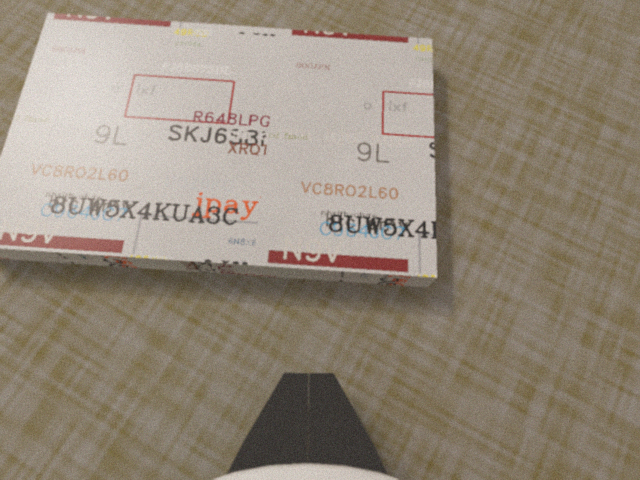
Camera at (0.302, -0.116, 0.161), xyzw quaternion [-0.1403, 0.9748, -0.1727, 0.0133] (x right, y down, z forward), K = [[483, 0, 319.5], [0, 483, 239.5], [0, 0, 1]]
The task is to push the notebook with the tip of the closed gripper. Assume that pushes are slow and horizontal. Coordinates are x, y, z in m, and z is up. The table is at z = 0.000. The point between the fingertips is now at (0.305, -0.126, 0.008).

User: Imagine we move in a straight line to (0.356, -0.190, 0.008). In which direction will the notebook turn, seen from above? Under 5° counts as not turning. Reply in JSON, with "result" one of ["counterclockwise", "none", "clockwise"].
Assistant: {"result": "none"}
